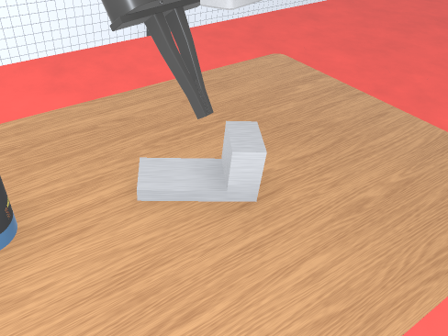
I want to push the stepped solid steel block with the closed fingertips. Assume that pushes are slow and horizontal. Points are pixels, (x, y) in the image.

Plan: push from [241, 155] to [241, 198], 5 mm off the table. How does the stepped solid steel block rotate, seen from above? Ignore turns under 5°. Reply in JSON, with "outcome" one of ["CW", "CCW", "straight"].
{"outcome": "CW"}

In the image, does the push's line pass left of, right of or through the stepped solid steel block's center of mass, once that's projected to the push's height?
Right of it

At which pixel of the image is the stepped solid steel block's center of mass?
[217, 168]

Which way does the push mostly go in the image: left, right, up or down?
down
